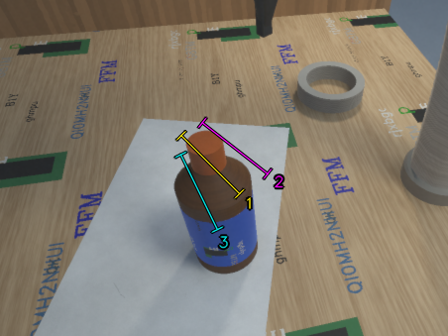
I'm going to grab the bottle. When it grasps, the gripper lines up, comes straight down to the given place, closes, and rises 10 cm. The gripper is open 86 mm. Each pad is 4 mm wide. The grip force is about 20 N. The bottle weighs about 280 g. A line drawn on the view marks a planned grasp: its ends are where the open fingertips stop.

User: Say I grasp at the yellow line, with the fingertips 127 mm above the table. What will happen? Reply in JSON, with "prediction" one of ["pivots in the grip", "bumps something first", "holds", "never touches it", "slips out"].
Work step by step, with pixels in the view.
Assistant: Open fingertips: (181, 135) and (239, 193)
Way in: clear.
The fingers overlap it by 22 mm from their tips.
Width at the pads: 27 mm
Once gripped, the pads press on it head-on.
Weight: about 280 g
Center of mass: (219, 212), 2 mm horizontally from the middle of where it's gripped
The pads can hold that.
Answer: {"prediction": "holds"}
